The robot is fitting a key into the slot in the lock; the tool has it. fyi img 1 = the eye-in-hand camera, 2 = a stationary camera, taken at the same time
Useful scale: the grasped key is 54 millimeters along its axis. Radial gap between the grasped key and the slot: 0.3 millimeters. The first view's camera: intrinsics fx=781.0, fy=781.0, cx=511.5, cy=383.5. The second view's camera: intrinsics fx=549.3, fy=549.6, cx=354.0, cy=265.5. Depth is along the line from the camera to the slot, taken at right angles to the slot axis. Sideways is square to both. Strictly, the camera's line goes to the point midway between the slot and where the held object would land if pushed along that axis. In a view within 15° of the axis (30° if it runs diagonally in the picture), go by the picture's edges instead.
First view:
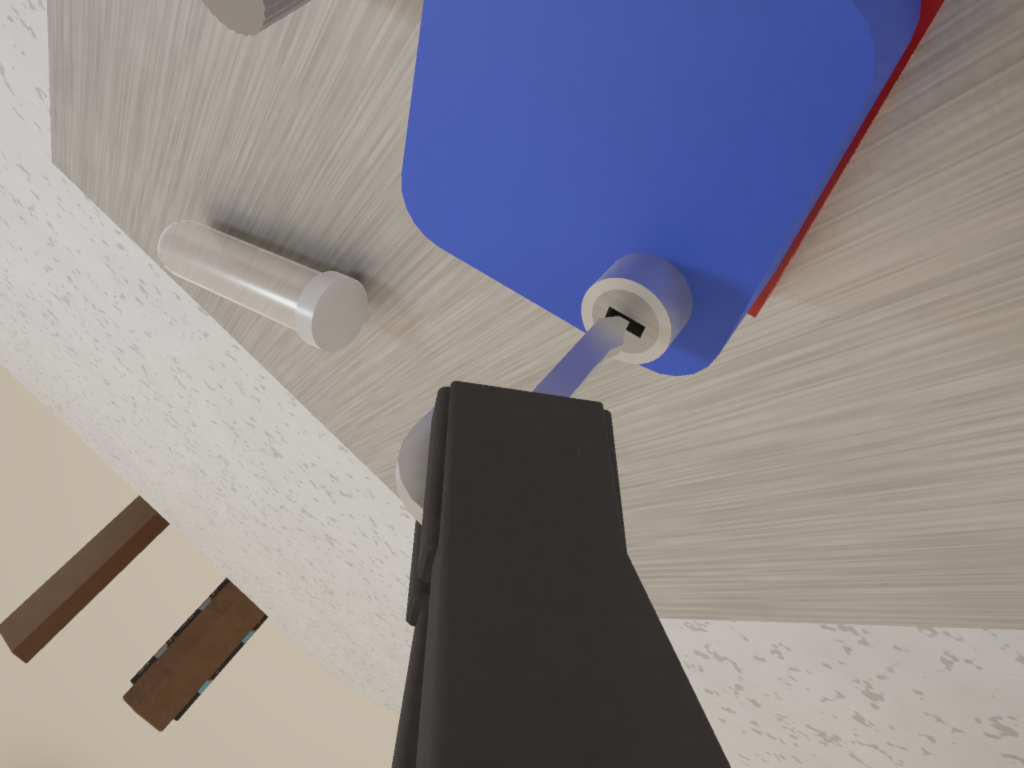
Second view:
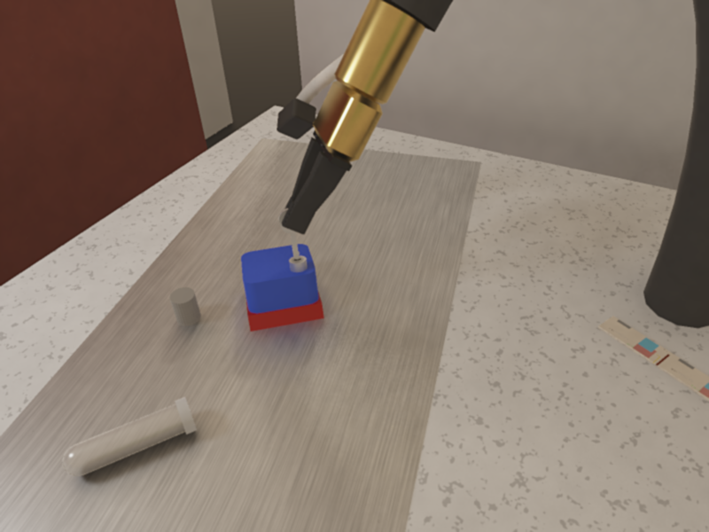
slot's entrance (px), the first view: (624, 322)
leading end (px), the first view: (622, 323)
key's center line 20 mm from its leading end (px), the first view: (567, 386)
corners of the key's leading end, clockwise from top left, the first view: (619, 316), (629, 322), (625, 331), (615, 325)
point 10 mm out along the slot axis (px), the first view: (599, 351)
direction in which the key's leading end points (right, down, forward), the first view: [0.52, -0.54, 0.66]
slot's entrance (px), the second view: (297, 259)
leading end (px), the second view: (297, 258)
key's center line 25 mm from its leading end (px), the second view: (294, 235)
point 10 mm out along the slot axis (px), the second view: (296, 250)
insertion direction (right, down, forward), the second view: [0.07, 0.88, 0.47]
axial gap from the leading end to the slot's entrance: 1 mm
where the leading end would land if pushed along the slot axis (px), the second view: (297, 259)
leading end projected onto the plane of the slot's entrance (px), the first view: (624, 320)
